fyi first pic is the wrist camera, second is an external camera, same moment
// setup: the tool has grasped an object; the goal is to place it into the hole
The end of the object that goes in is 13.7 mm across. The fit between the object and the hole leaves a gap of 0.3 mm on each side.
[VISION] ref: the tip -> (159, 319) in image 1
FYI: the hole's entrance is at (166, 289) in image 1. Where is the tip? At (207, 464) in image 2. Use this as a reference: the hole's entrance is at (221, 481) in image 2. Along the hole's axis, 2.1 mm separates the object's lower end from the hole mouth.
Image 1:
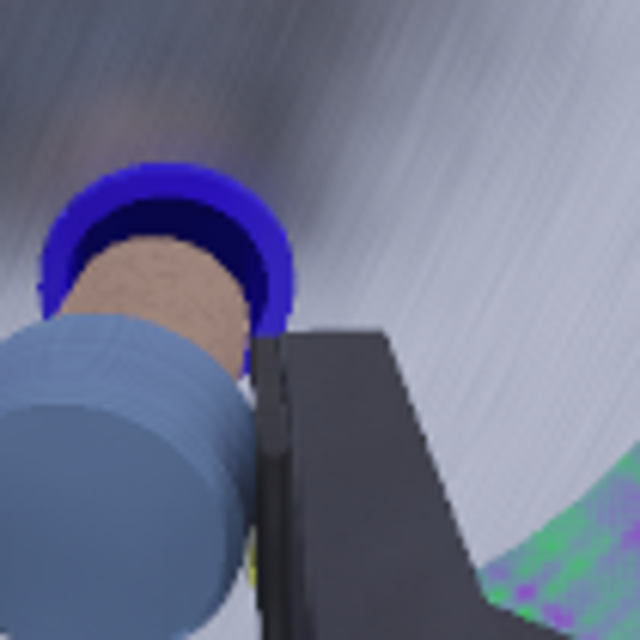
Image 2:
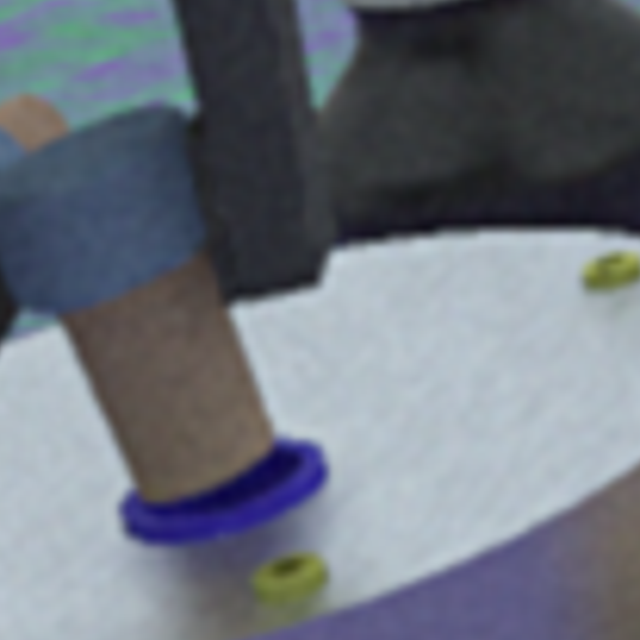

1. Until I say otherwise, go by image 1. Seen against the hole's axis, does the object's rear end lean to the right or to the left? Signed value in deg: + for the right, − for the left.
-9
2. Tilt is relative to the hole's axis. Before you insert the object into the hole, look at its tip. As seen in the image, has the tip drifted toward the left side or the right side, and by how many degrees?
The right side, 9 degrees
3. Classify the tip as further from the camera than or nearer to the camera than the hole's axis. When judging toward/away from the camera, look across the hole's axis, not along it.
Further
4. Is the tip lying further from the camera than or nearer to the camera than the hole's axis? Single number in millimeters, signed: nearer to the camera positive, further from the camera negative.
-1.4
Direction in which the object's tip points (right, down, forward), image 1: [0.17, -0.31, 0.94]
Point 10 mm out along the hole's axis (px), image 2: (194, 367)
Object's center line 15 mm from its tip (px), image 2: (140, 300)
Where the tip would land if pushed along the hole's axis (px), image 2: (213, 488)
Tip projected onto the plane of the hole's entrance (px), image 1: (159, 307)
